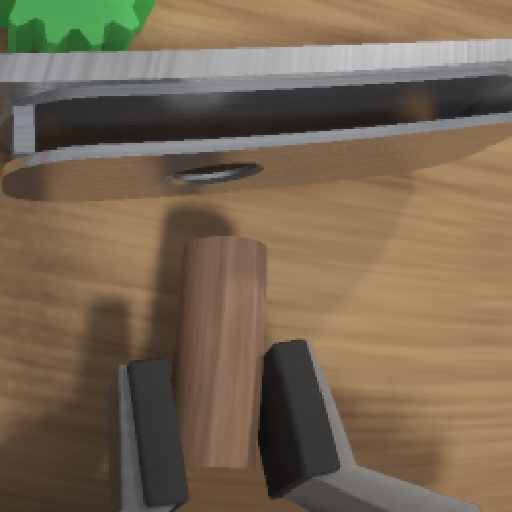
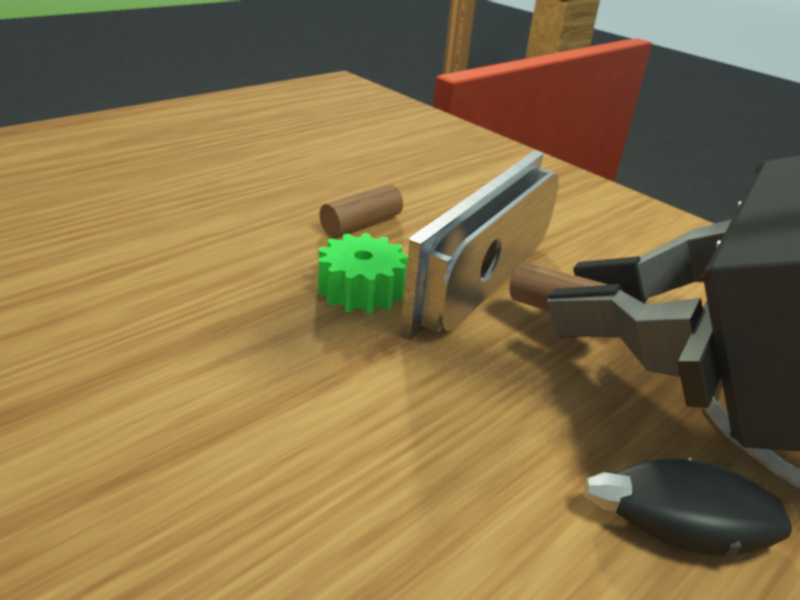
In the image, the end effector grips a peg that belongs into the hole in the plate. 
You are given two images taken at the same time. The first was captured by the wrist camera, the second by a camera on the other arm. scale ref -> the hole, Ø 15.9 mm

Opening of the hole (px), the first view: [214, 175]
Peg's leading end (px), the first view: [224, 250]
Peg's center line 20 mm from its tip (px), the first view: [218, 357]
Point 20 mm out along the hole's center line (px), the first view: [225, 288]
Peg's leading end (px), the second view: [521, 281]
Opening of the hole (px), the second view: [491, 259]
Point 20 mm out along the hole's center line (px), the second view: [538, 277]
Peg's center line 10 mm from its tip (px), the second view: [542, 288]
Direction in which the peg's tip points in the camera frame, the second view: [-0.71, -0.27, 0.65]
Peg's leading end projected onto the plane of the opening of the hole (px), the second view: [491, 270]
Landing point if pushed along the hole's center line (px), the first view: [217, 181]
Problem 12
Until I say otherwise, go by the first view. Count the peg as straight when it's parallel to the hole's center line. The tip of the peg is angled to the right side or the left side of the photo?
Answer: It is angled to the right side.
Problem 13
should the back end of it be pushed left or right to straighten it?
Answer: right
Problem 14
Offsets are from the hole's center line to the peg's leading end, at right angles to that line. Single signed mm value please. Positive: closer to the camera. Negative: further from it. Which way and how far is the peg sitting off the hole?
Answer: -6.7
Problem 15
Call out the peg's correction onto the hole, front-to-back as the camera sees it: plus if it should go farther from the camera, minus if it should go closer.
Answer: -6.7 mm
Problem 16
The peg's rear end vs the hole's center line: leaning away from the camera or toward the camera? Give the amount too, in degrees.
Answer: 15° toward
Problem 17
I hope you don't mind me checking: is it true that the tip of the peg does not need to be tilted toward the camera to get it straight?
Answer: No
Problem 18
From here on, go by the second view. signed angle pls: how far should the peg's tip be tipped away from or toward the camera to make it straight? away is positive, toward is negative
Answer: -16°
